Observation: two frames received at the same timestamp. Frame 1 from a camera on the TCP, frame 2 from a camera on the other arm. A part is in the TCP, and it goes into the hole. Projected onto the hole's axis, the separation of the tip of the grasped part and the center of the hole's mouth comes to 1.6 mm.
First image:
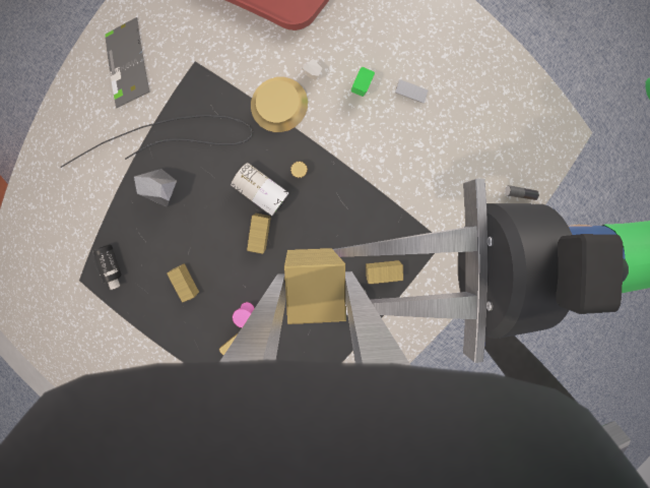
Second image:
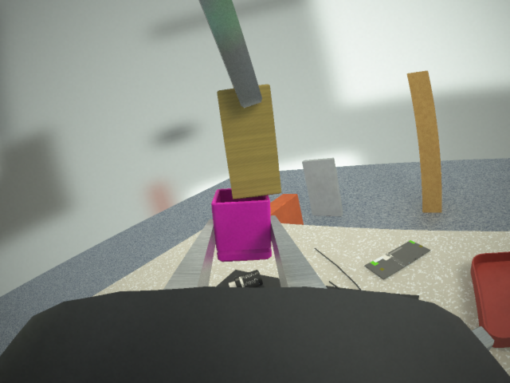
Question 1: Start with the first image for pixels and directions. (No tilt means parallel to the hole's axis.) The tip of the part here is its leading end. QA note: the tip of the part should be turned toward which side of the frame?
Right
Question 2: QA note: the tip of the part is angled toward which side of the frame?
Left
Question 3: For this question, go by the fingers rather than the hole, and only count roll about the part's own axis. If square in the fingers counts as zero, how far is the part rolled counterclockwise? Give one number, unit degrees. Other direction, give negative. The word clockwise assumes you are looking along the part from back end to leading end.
0
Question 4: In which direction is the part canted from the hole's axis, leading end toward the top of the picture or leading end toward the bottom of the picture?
Up
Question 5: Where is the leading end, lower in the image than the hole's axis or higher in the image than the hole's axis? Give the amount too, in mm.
Higher, 7 mm
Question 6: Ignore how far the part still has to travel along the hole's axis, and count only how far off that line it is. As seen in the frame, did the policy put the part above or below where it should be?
Above
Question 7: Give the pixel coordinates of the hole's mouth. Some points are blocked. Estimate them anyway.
(313, 285)
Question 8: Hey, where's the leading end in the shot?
(310, 270)
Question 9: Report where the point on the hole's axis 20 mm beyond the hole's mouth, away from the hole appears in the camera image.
(312, 292)
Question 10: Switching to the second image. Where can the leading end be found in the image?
(256, 189)
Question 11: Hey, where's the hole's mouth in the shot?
(240, 194)
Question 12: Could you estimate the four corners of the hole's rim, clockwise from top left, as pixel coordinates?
(219, 189), (262, 187), (265, 199), (215, 202)
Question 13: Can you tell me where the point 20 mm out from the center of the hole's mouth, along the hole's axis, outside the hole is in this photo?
(237, 148)
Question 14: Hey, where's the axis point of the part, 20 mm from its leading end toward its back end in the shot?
(250, 144)
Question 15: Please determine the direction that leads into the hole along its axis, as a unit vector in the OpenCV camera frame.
[0.05, 0.96, 0.27]
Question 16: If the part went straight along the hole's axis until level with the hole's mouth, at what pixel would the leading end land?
(256, 192)
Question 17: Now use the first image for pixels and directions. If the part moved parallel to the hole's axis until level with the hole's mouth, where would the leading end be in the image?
(310, 270)
